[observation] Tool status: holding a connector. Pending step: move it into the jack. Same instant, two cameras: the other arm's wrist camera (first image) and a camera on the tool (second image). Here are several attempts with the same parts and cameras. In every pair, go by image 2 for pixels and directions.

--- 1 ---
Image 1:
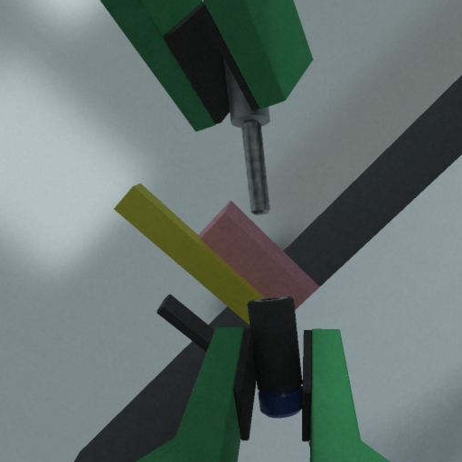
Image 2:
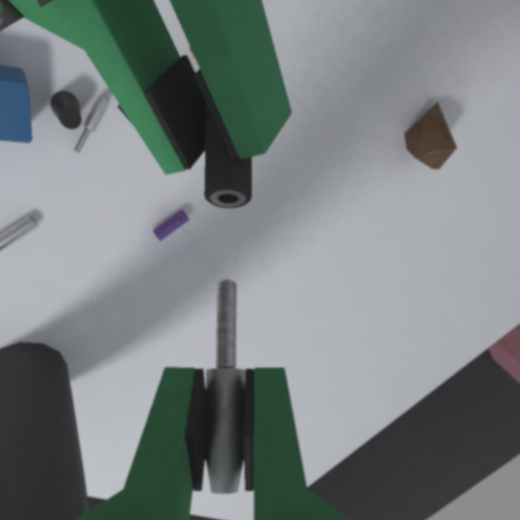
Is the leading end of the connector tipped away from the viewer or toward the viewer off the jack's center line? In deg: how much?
0°
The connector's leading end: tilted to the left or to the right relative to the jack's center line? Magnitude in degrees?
0°
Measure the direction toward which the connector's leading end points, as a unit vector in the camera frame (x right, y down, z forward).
[0.00, -0.99, 0.14]

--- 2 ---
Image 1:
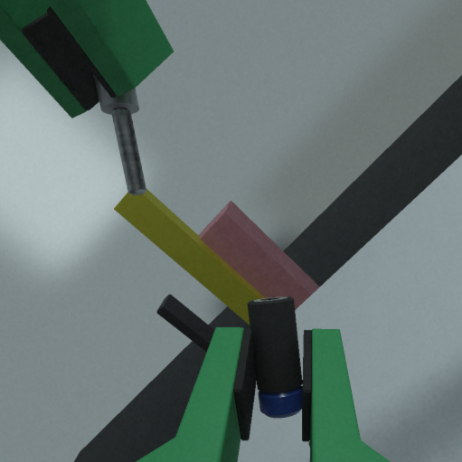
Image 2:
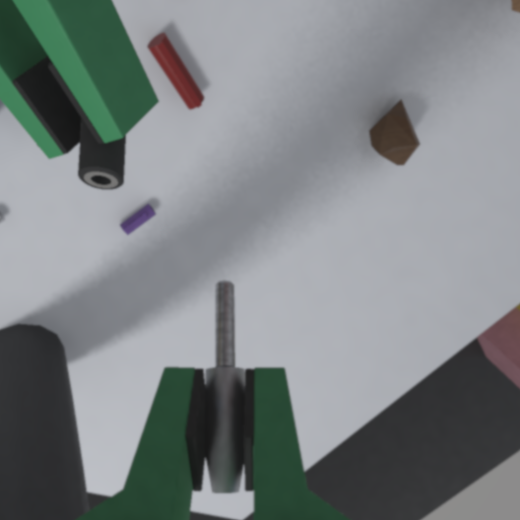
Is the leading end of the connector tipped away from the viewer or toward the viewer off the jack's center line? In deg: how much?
Away, 3°
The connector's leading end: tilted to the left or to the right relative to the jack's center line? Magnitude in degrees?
Left, 1°
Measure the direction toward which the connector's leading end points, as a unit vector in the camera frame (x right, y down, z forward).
[-0.02, -0.98, 0.19]

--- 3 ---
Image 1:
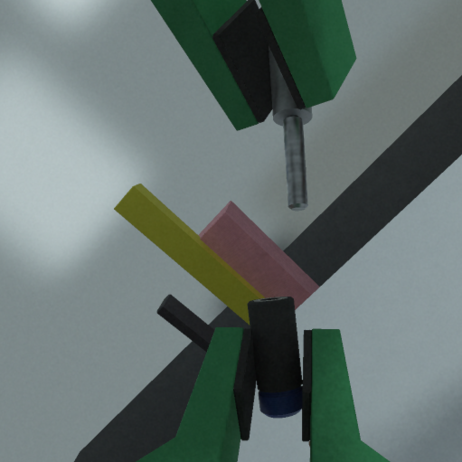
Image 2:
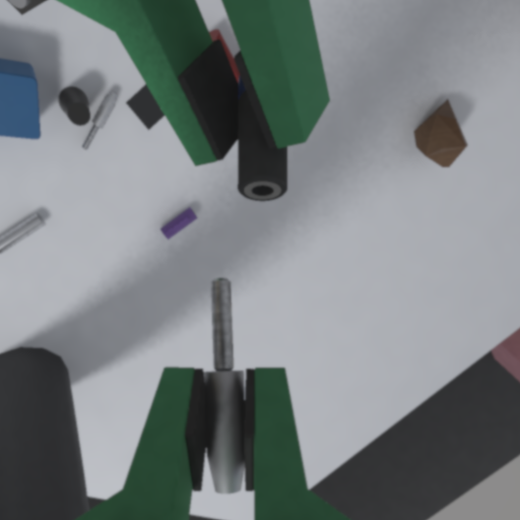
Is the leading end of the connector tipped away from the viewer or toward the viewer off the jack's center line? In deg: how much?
Toward, 7°
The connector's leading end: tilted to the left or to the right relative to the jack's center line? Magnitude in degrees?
Left, 2°
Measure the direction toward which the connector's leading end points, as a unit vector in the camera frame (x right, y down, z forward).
[-0.04, -1.00, 0.01]
